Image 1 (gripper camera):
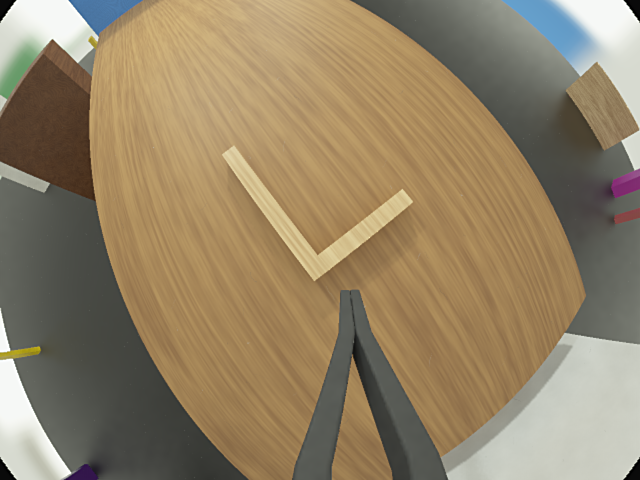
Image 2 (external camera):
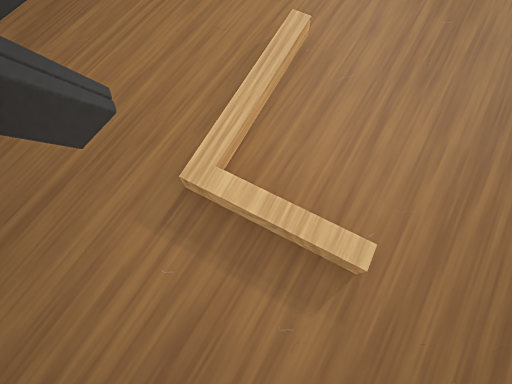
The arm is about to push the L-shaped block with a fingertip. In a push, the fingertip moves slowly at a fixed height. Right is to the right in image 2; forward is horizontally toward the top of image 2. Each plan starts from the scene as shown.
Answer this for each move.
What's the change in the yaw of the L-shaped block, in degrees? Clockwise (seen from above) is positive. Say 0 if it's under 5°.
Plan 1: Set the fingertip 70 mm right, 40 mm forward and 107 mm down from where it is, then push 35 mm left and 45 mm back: 10
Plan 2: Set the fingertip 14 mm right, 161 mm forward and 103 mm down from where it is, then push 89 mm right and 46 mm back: 26
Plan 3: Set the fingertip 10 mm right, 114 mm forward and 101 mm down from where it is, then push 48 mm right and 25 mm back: 13
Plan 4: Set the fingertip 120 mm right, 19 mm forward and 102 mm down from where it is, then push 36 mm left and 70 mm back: 27
